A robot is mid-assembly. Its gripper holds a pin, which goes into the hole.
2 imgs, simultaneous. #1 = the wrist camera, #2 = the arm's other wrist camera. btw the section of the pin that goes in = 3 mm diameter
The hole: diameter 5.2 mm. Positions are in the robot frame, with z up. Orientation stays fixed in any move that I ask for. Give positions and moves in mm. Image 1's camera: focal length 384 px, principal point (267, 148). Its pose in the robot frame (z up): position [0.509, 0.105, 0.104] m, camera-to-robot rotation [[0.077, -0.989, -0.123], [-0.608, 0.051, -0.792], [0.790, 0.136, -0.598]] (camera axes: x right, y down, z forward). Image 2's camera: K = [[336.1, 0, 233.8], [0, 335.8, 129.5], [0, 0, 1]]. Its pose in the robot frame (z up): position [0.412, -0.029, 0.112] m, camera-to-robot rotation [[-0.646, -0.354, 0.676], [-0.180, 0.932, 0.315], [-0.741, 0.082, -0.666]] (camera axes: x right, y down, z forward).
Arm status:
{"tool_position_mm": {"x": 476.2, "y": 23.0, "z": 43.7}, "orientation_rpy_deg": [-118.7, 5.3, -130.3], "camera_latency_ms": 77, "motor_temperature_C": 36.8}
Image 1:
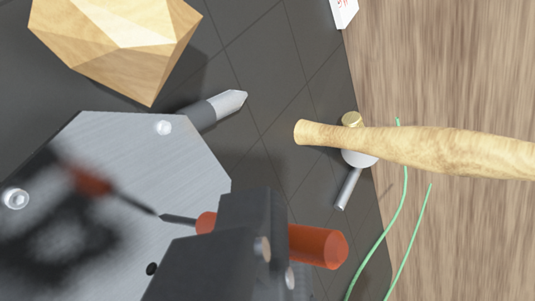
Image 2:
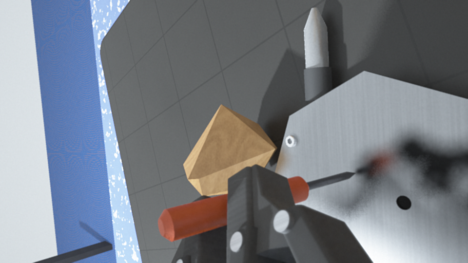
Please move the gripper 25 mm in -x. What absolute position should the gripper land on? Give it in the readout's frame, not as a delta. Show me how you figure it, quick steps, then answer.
Now at {"x": 476.2, "y": 23.0, "z": 43.7}
Move by {"x": -25.0, "y": 0.0, "z": 0.0}
x: 476.2 - 25.0 = 451.2
y: 23.0 + 0.0 = 23.0
z: 43.7 + 0.0 = 43.7
Answer: {"x": 451.2, "y": 23.0, "z": 43.7}
